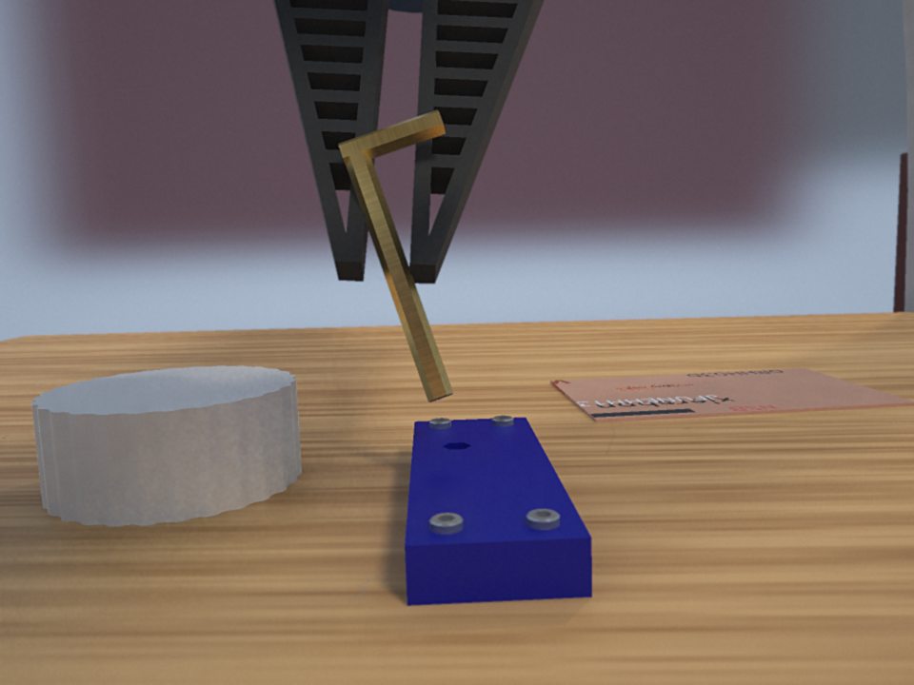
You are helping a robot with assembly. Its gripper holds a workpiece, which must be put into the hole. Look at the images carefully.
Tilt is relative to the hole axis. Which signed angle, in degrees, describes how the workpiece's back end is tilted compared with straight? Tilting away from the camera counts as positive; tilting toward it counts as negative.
+13°
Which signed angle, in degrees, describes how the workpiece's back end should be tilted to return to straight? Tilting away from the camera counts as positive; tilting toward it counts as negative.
-13°
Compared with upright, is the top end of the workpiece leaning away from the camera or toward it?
away
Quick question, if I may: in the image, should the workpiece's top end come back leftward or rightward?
It should come back 17° rightward.
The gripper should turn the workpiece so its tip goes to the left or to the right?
So the tip goes to the left.
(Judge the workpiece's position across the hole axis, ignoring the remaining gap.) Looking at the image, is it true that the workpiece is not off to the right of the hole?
Yes
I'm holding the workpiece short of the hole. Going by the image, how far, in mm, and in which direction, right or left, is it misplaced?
2.6 mm, left
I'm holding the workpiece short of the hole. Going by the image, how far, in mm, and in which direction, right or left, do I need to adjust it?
2.6 mm, right
